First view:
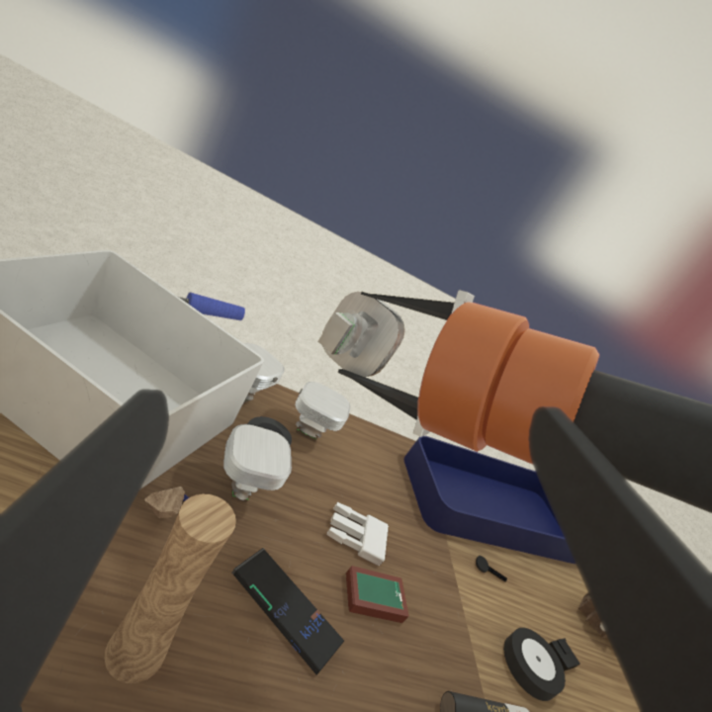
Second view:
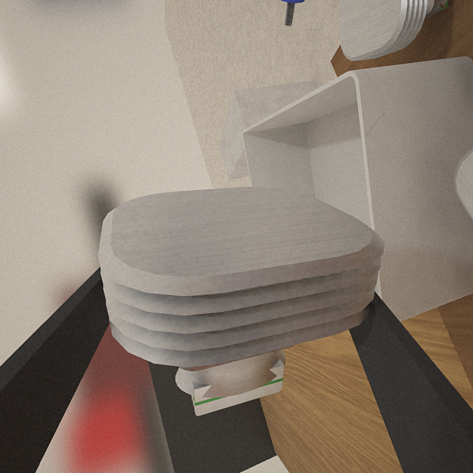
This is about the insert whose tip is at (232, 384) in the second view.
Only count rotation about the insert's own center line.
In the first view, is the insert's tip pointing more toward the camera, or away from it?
toward

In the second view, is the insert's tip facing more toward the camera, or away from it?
away

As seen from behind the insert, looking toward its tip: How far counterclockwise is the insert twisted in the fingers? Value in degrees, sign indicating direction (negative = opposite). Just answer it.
+19.5
